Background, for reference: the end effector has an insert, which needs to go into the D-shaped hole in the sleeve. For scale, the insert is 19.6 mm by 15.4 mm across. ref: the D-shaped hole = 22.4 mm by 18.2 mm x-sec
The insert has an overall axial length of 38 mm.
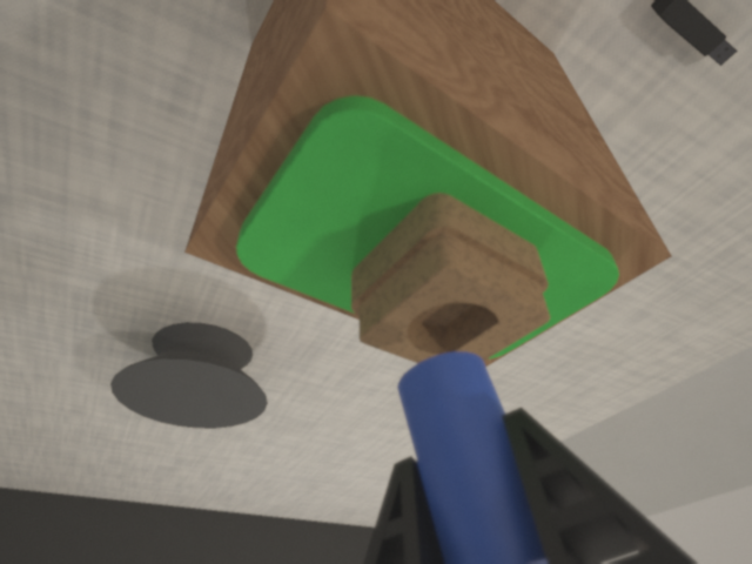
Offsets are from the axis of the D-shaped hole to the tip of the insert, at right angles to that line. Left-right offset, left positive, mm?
4 mm

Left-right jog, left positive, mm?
-4 mm

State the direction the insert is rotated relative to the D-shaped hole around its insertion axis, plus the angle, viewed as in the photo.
clockwise, 23.5°

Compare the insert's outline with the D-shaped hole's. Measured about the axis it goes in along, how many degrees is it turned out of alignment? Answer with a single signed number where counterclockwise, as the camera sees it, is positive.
-23.5 degrees

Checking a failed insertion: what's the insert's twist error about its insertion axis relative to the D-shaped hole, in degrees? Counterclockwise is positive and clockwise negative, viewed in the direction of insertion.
-23.5°

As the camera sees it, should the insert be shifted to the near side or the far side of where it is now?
the far side

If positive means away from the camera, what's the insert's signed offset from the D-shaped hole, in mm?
-4 mm

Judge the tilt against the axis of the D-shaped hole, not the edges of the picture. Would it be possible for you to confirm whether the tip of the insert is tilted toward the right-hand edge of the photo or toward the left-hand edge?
It is tilted toward the left-hand edge.

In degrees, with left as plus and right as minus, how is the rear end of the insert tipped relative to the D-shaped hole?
-10.8°
